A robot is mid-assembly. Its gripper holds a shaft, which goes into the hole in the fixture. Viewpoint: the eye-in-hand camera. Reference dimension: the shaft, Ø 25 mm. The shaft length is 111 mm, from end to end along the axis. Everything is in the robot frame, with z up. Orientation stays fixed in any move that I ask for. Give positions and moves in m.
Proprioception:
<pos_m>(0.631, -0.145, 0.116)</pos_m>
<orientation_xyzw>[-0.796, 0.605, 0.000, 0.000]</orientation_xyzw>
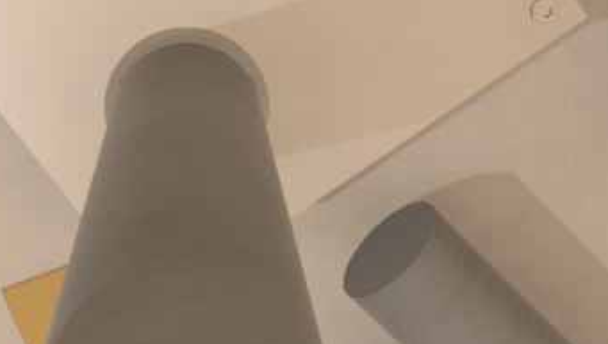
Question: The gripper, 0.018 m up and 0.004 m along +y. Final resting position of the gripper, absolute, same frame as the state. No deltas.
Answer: (0.631, -0.141, 0.134)
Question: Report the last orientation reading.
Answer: [-0.796, 0.605, 0.000, 0.000]
